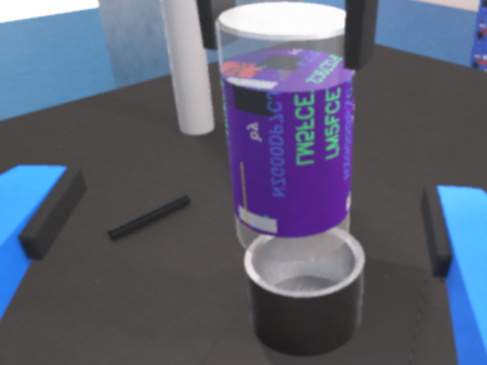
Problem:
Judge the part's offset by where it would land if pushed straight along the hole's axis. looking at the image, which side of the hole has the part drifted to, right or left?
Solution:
left
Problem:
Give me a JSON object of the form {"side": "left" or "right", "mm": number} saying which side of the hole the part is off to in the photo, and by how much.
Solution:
{"side": "left", "mm": 6.7}
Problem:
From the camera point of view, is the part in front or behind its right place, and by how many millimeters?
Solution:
In front, 19.8 mm
